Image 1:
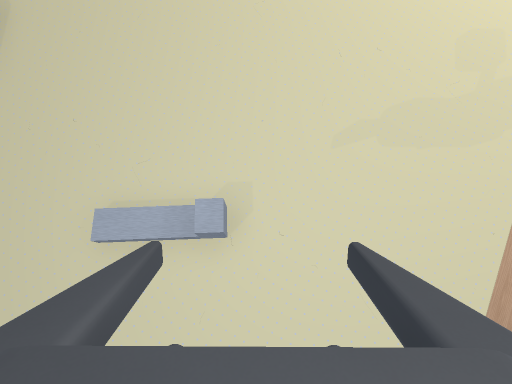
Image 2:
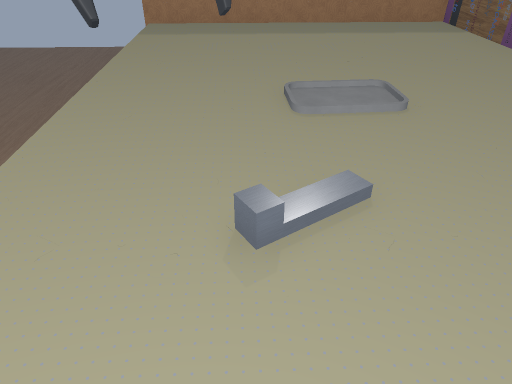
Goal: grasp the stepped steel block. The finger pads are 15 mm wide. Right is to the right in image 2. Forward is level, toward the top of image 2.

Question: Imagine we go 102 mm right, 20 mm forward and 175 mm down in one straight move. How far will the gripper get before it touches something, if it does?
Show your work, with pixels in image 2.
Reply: Path of the gripper's tip: (165, 18) to (287, 195)
Height above the table: 192 mm to 18 mm
After 178 mm, a finger hits the stepped steel block at (236, 192).
Answer: About 178 mm
